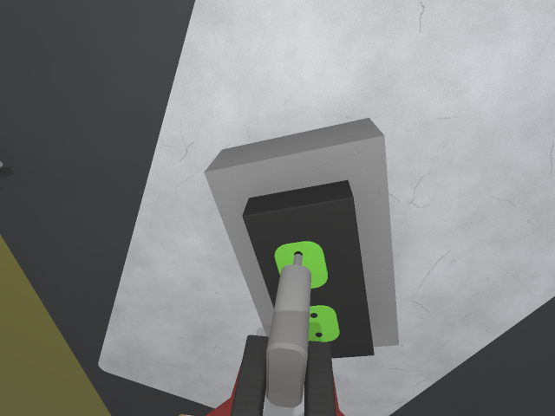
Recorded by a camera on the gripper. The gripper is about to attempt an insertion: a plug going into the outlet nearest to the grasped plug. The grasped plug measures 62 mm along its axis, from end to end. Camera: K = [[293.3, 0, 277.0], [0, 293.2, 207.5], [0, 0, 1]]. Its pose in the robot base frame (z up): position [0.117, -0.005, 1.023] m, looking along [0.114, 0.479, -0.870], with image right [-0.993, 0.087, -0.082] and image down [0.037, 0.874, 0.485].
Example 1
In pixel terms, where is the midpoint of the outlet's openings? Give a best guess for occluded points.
x=301, y=267
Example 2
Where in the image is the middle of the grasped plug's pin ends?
x=297, y=269
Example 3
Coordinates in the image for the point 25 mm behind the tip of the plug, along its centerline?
x=293, y=304
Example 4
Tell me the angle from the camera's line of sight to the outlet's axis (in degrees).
40
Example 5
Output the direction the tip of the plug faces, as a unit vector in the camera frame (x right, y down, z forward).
[0.13, -0.48, 0.87]
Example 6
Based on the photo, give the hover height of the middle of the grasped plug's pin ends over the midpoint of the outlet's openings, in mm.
7
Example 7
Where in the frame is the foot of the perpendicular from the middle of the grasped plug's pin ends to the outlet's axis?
x=301, y=276
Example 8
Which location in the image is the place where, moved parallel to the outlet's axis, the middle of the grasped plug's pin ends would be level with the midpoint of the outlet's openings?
x=297, y=261
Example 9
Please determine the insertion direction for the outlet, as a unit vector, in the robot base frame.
[0.00, 0.00, -1.00]
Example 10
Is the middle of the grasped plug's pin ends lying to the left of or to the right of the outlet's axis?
Left
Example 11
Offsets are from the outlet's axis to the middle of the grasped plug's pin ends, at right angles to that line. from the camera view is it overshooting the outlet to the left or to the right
to the left
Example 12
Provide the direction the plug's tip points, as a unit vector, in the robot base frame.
[-0.05, 0.01, -1.00]
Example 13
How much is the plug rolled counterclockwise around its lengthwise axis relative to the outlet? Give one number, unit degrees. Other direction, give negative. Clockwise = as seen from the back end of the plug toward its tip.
-15
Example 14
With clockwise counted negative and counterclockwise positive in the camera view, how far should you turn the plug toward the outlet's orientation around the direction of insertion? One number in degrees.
+15°
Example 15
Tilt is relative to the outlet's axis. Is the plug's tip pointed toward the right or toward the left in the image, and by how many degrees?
Toward the right, 3°
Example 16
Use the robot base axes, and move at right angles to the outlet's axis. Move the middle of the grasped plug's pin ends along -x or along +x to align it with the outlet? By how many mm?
2 mm -x
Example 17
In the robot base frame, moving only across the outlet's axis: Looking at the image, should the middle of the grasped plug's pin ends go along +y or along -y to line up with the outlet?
+y
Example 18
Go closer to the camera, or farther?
Farther.
